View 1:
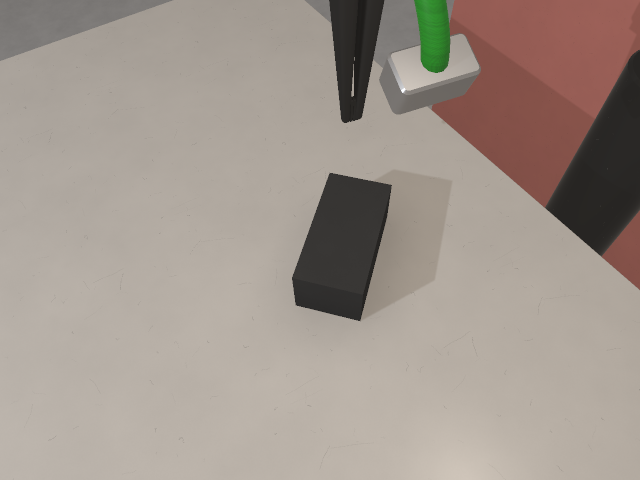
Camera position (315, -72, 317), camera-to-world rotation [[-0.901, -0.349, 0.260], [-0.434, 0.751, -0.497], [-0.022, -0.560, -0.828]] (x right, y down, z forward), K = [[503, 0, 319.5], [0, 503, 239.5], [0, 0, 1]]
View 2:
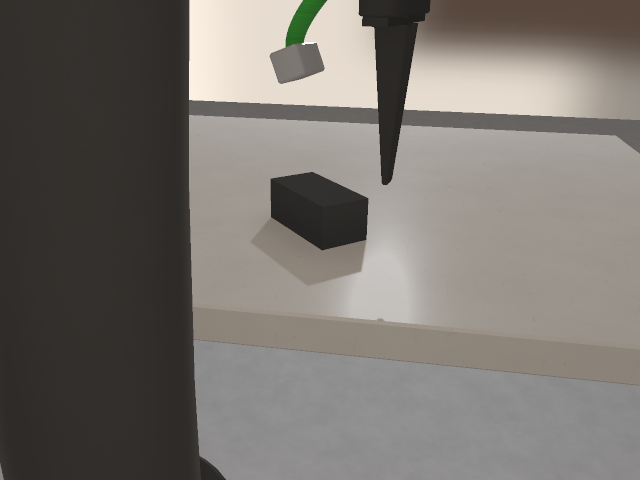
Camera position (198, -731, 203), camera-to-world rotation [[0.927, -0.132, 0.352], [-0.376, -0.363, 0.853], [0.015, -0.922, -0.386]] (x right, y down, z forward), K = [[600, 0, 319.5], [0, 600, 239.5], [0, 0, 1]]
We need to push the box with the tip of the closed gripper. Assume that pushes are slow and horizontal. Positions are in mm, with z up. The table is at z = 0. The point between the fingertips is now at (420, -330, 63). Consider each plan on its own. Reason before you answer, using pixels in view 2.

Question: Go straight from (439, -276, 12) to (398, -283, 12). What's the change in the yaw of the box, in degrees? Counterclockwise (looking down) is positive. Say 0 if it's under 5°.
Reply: Center of mass: (316, 208)
Path: (373, 217) to (336, 225)
Looking along the push, its line passes 30 mm left of the center of mass.
Pushing on the left turns it clockwise.
Answer: -26

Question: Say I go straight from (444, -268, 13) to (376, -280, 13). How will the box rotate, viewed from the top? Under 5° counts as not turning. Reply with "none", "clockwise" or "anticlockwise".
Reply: Center of mass: (316, 208)
Path: (374, 213) to (311, 226)
Looking along the push, its line passes 22 mm left of the center of mass.
Pushing on the left turns it clockwise.
Answer: clockwise

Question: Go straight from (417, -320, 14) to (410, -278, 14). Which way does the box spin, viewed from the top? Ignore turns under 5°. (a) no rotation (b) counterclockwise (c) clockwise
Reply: Center of mass: (316, 208)
Path: (374, 235) to (345, 220)
Looking along the push, its line passes 14 mm right of the center of mass.
Pushing on the right turns it counterclockwise.
Answer: b

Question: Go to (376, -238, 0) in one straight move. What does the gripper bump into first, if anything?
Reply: Path of the gripper's tip: (386, 182) to (294, 223)
Height above the table: 63 mm to 0 mm
After 46 mm, a finger hits the box at (349, 200).
Answer: The box

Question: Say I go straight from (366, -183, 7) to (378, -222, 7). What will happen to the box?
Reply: Center of mass: (316, 208)
Path: (266, 200) to (291, 211)
Looking along the push, its line passes 3 mm right of the center of mass.
That leaves almost no lever to turn it.
Answer: It slides along with almost no turn.

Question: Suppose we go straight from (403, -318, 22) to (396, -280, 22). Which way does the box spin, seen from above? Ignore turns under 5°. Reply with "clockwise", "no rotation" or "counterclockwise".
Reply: Center of mass: (316, 208)
Path: (358, 227) to (332, 213)
The line of the push goes through the center of mass.
That leaves almost no lever to turn it.
Answer: no rotation
